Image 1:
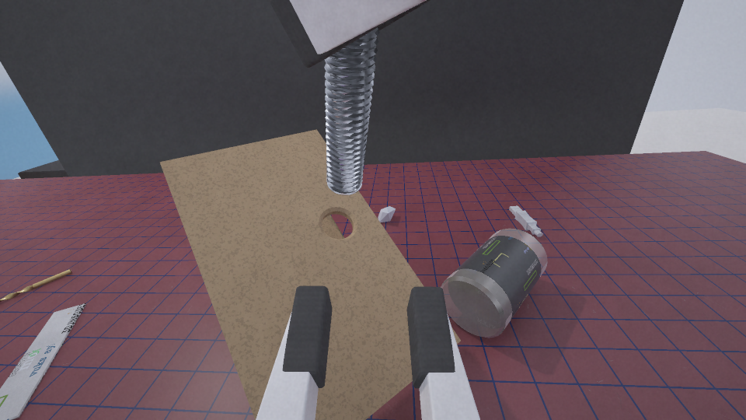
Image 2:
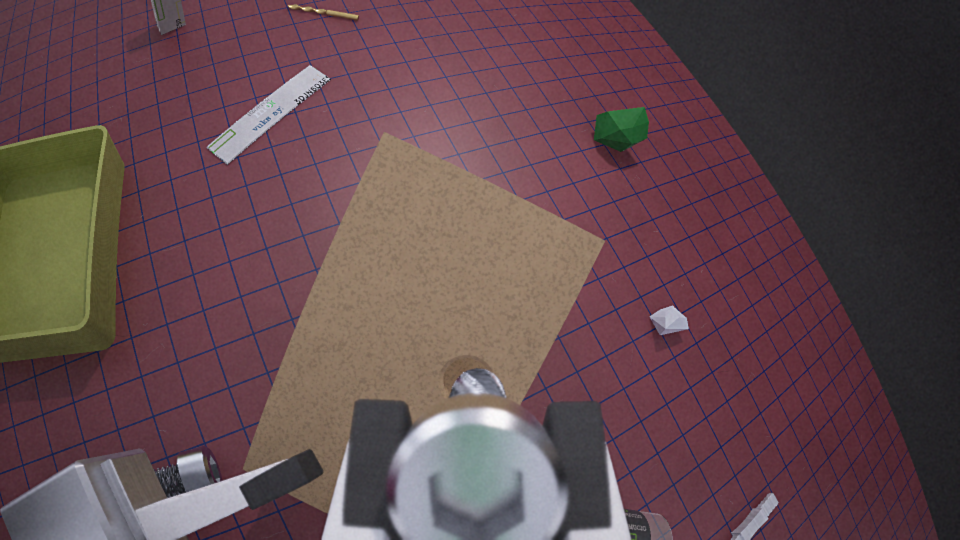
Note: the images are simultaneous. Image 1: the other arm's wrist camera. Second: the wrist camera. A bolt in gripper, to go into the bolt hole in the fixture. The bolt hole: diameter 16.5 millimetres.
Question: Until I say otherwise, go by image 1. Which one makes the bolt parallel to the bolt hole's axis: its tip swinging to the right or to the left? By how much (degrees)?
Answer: left, 9.6 degrees

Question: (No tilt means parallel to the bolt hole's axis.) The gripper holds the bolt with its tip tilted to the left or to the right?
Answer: The tip is tilted to the right.

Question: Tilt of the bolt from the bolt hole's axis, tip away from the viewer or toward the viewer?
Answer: toward

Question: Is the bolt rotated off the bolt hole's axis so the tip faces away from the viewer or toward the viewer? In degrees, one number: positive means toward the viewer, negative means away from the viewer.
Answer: +3.4

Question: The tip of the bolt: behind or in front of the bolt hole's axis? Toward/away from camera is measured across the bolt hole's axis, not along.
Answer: behind

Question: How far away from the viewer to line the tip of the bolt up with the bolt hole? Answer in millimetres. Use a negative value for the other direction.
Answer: -5.2

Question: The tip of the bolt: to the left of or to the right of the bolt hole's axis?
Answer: left

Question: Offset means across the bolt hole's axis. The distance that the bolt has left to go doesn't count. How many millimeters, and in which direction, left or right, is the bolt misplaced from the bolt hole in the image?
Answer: 2.9 mm, left

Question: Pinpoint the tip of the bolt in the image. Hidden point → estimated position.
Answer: (344, 183)

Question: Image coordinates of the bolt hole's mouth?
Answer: (338, 223)

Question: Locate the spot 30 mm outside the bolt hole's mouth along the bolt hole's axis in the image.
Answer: (350, 186)

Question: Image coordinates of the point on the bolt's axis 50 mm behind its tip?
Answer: (349, 72)

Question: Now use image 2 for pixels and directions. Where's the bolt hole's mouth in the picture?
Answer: (466, 381)

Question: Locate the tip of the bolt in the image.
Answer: (477, 393)

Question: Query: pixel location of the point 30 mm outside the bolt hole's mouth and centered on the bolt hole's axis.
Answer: (464, 413)

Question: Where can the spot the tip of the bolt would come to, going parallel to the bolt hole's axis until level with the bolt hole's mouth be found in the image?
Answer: (477, 369)

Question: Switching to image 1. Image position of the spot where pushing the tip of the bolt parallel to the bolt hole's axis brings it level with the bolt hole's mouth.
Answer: (335, 213)
